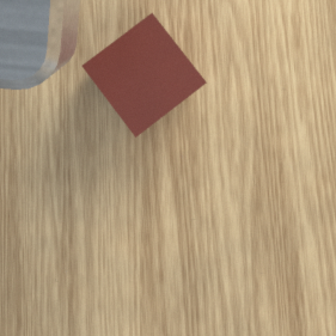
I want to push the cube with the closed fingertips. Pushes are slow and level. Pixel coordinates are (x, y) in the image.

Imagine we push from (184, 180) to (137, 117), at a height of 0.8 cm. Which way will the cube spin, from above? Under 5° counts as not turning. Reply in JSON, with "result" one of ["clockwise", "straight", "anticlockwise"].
{"result": "clockwise"}
